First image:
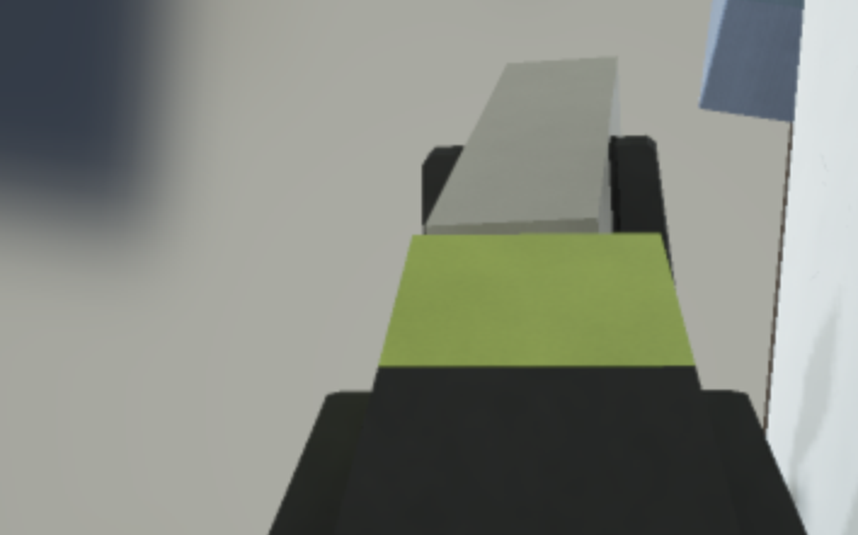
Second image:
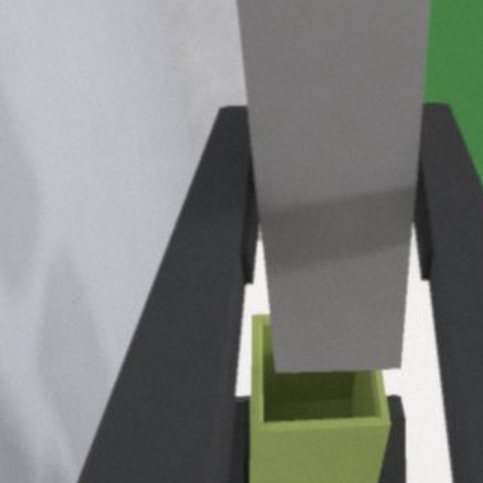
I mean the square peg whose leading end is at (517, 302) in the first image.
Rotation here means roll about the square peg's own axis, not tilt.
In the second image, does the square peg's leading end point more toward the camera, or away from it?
away

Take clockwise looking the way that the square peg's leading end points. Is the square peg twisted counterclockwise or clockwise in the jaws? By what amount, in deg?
0.0°

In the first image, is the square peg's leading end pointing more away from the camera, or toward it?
toward
